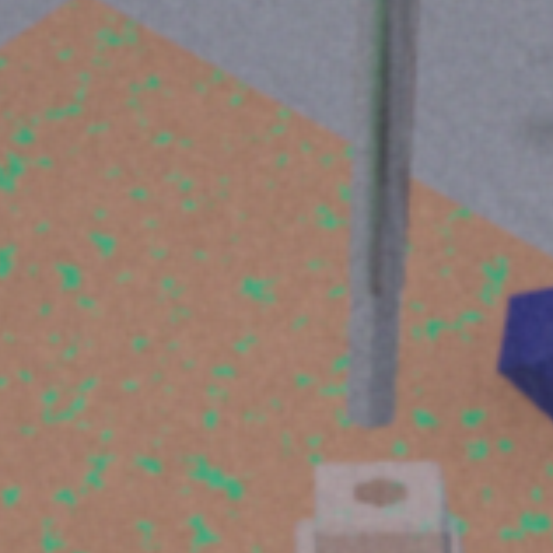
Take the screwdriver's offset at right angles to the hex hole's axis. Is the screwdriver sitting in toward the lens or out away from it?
out
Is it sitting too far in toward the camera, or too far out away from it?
Too far out away from it
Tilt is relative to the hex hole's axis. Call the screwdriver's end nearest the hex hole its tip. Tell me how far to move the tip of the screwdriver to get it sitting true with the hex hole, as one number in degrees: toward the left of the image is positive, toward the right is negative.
-2°
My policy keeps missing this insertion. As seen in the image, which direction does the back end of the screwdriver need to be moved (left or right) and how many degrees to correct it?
Left, 2 degrees
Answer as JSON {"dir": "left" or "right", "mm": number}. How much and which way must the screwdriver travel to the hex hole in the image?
{"dir": "right", "mm": 0.6}
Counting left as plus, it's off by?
0.6 mm
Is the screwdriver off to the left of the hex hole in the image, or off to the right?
It's off to the left.
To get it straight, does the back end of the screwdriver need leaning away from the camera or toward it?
Away from the camera
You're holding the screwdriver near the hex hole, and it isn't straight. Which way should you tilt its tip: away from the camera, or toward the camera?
toward
